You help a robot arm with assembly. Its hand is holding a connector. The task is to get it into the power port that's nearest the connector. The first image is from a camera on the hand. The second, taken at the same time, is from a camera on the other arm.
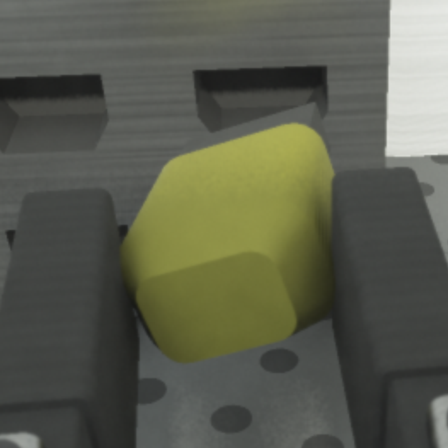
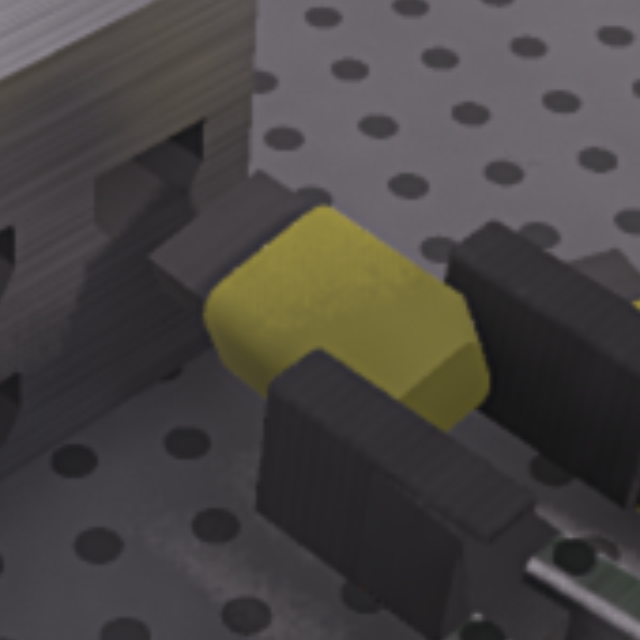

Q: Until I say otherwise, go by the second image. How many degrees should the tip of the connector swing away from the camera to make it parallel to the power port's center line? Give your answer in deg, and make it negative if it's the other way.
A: -10

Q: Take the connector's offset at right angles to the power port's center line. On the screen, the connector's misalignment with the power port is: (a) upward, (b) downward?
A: (b) downward

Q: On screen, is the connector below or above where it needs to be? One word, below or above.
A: below

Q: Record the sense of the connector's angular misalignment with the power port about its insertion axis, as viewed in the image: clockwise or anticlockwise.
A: anticlockwise

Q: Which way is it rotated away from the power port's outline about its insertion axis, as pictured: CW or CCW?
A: CCW

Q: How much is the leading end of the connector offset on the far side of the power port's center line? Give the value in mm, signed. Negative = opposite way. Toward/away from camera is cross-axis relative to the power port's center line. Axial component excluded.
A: 2

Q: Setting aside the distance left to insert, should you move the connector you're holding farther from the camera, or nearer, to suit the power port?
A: Nearer

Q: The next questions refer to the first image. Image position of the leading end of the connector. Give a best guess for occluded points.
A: (264, 158)

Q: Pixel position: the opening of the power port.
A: (262, 106)

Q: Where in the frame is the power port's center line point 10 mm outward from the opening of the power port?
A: (263, 137)

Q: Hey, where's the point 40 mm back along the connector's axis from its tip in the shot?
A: (220, 298)

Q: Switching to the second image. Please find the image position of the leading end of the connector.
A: (214, 240)

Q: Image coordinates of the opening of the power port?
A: (149, 183)

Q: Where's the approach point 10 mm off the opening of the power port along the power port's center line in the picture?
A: (203, 220)

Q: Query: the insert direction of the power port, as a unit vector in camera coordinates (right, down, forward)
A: [-0.69, -0.50, 0.52]

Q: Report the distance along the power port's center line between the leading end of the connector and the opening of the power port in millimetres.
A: 12 mm

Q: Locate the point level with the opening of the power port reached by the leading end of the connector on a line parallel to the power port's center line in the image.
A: (149, 195)

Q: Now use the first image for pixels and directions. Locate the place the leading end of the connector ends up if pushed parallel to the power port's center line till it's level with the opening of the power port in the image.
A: (263, 119)
